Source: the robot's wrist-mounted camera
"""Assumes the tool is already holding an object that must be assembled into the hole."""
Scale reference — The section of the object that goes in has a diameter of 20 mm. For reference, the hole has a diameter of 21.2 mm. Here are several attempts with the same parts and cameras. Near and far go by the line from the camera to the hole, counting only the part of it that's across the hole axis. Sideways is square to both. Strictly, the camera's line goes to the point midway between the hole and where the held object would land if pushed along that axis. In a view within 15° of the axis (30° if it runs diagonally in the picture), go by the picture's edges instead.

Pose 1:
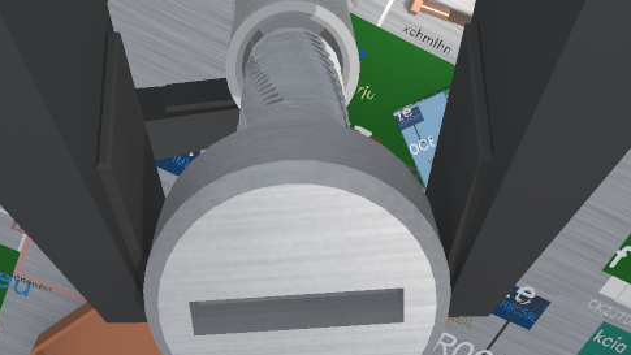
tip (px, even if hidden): [292, 73]
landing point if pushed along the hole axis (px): [292, 70]
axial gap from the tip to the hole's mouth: 2.4 mm

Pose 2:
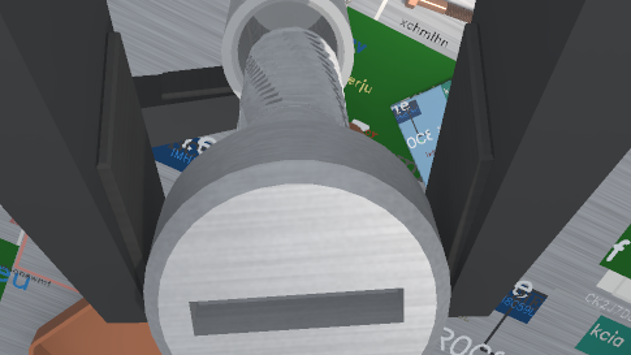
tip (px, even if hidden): [291, 73]
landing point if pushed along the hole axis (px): [291, 65]
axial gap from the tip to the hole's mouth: 5.8 mm

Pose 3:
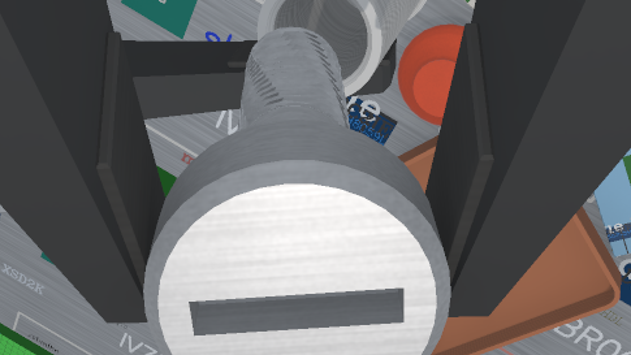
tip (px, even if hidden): [292, 73]
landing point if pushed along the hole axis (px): [311, 50]
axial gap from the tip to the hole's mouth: 14.2 mm

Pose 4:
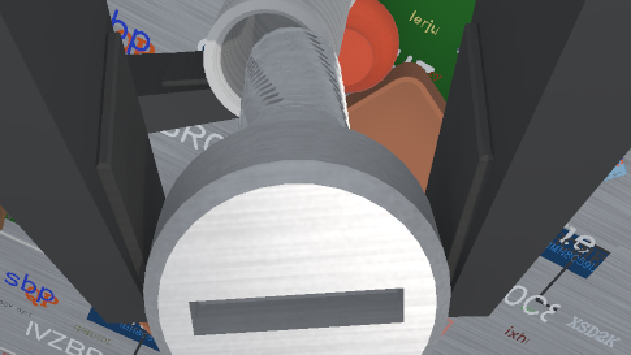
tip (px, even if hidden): [292, 73]
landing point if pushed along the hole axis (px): [295, 66]
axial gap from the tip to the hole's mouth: 3.8 mm

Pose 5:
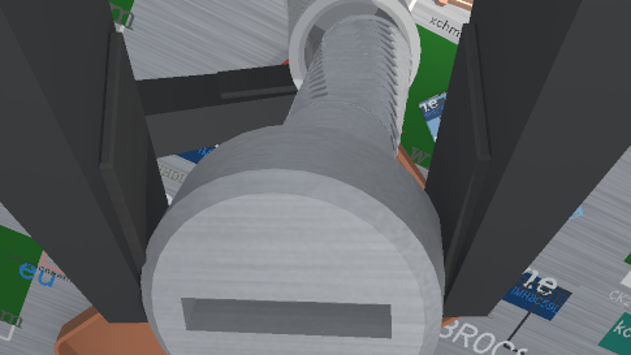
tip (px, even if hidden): [364, 61]
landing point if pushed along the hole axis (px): [361, 49]
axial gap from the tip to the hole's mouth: 8.5 mm

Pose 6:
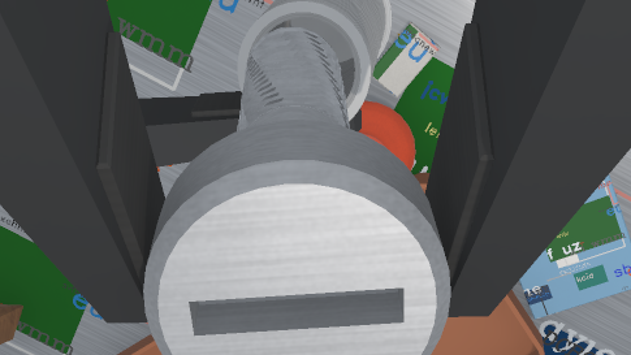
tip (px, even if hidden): [292, 73]
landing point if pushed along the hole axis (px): [293, 71]
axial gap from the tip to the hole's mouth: 1.6 mm

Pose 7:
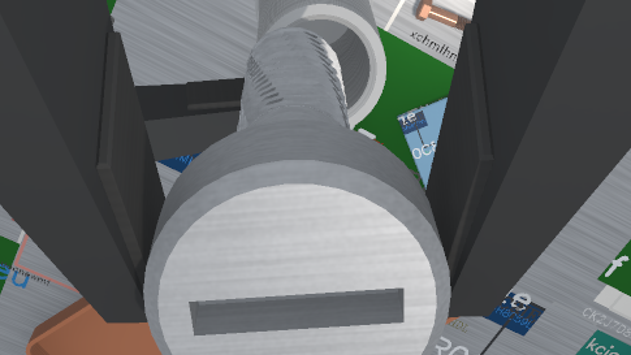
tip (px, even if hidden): [292, 73]
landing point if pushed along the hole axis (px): [292, 66]
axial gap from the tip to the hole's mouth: 4.6 mm

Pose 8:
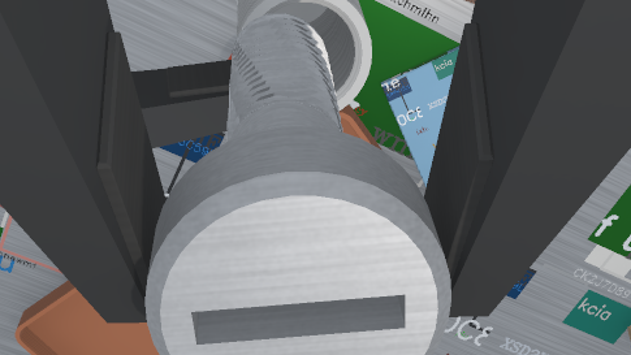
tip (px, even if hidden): [279, 60]
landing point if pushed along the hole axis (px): [278, 58]
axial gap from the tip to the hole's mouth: 1.4 mm
